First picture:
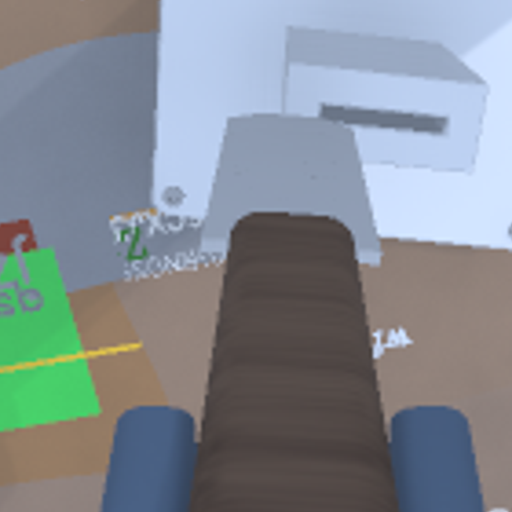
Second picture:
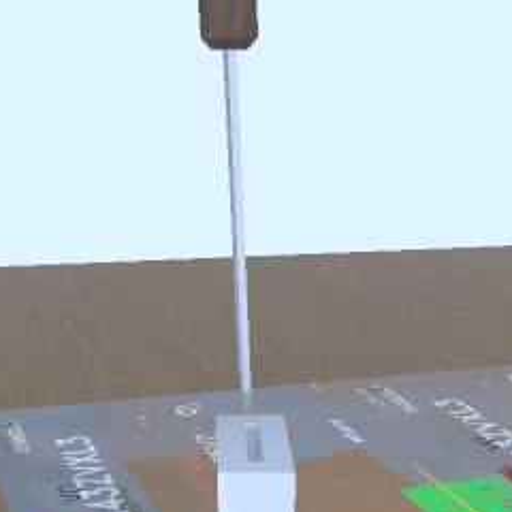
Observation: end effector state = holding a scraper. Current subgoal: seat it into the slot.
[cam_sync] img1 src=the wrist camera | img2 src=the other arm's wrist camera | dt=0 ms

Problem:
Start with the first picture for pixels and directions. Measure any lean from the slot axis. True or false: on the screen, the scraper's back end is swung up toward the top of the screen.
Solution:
False
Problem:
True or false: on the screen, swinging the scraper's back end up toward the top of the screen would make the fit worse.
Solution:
False
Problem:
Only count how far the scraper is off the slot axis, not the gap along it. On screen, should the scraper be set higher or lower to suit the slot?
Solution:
lower
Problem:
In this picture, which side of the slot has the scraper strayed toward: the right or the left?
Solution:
It has strayed toward the left.
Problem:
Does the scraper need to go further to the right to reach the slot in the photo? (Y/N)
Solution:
Y
